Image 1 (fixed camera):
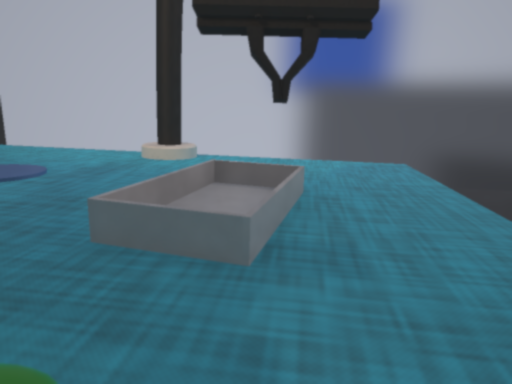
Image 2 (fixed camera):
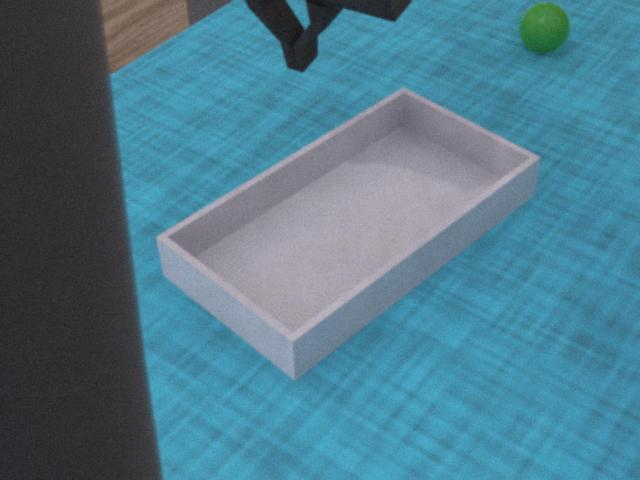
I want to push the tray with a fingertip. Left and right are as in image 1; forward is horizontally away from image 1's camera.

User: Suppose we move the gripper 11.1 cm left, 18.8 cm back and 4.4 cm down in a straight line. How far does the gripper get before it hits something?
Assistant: All the way
